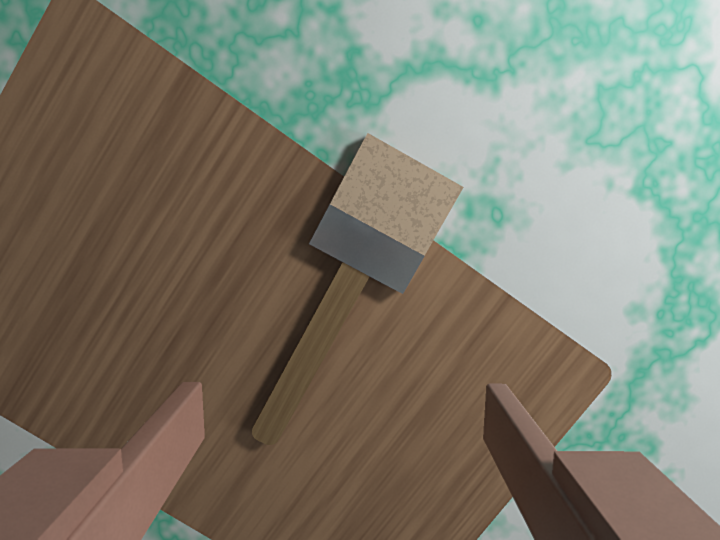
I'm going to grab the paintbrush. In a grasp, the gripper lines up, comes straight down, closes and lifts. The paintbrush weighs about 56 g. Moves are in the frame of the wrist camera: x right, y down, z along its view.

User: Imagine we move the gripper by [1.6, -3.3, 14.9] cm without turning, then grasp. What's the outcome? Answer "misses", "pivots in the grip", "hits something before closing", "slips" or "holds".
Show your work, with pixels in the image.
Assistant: Open fingertips: [315, 279] and [442, 280]
Their height above the table: 0.6 cm
Way in: clear.
The fingers overlap it by 0.7 cm from their tips.
Width at the pads: 5.1 cm
Once gripped, the pads press on it about 15° from head-on.
Weight: about 56 g
Center of mass: [356, 268], 1.1 cm horizontally from the middle of where it's gripped
The pads can hold that.
Answer: holds
